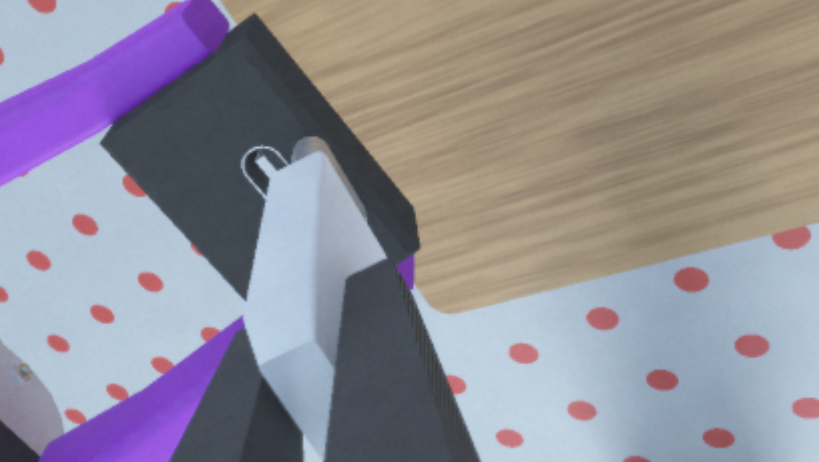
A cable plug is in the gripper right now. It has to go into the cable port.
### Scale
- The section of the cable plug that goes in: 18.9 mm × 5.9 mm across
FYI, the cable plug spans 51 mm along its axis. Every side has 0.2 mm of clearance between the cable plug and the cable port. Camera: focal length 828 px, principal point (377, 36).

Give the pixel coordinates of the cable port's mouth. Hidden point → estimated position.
(287, 193)
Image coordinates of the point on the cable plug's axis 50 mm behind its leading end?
(322, 398)
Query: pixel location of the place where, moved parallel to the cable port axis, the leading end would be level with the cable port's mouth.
(330, 178)
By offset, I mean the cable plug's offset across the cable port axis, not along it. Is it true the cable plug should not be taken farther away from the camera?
No
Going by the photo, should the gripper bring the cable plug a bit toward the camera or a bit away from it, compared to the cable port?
A bit away from the camera, 3.5 mm.
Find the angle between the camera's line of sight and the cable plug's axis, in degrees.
27°
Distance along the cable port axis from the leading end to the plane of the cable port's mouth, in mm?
2.0 mm
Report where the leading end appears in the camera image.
(330, 183)
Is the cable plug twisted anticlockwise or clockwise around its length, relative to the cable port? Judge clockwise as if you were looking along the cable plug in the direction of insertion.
clockwise
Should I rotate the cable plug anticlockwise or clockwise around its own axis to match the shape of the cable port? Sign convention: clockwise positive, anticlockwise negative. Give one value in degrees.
-9
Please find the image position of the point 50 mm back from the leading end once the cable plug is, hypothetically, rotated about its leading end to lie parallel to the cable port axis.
(322, 398)
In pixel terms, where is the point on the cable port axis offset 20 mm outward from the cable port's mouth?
(277, 258)
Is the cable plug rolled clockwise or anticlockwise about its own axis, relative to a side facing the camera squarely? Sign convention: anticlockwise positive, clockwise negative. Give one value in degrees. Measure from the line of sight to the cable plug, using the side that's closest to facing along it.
31
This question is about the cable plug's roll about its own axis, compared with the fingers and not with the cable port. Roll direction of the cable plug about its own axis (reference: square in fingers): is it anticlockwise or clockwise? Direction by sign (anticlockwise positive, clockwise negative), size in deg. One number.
0
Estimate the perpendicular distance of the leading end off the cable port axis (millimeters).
7.8 mm
